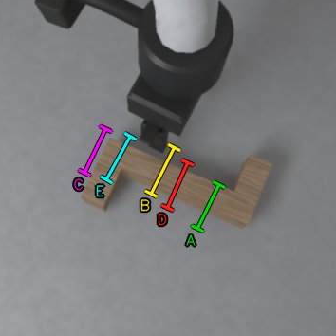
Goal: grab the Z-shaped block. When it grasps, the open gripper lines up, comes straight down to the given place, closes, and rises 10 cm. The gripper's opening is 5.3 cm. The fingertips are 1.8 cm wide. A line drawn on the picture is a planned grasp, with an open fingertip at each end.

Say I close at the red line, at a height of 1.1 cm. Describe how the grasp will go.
It's held firmly, and lifts cleanly.
